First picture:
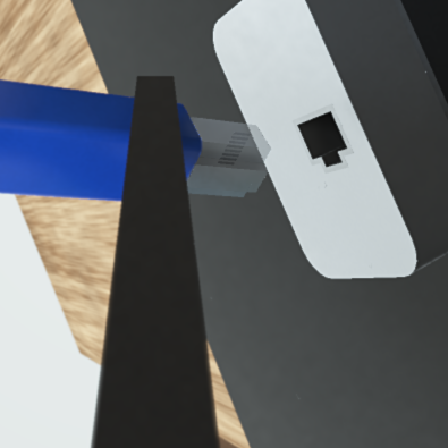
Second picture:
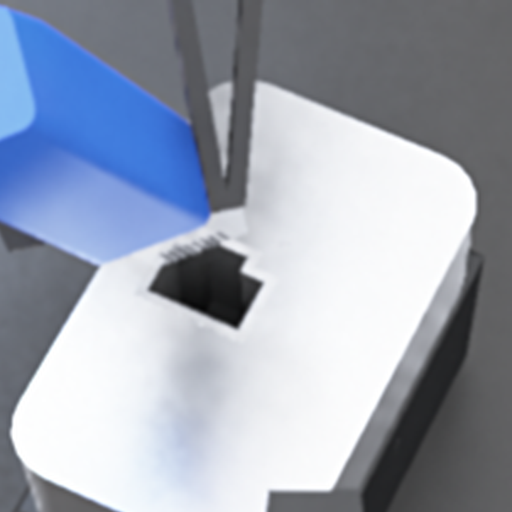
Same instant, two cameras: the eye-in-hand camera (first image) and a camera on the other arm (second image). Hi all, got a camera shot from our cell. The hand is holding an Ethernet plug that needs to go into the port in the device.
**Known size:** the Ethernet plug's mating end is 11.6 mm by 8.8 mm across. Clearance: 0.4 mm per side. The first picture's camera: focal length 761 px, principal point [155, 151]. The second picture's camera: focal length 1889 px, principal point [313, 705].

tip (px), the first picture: [251, 161]
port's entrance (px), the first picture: [321, 136]
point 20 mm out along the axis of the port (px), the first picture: [233, 176]
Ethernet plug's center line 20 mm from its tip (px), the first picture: [152, 151]
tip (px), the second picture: [194, 222]
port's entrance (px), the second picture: [206, 286]
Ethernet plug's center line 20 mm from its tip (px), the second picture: [121, 181]
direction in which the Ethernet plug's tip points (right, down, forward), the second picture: [0.32, -0.03, 0.95]
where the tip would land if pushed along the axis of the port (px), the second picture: [201, 293]
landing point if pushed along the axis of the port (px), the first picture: [319, 130]

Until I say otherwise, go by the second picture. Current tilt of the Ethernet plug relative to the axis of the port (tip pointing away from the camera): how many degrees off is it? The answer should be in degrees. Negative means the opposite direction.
+17

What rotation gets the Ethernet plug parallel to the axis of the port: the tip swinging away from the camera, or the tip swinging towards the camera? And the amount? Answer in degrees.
17° towards

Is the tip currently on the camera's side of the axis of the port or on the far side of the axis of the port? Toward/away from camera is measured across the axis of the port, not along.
camera's side

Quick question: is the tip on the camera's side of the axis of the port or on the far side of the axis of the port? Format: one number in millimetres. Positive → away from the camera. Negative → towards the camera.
-0.9

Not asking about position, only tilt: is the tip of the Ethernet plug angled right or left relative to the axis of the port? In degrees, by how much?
21° right

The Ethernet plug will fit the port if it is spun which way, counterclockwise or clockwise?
clockwise

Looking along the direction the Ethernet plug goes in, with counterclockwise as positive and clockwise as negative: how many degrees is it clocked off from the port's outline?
38°

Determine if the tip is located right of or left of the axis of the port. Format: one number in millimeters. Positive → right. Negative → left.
-0.6
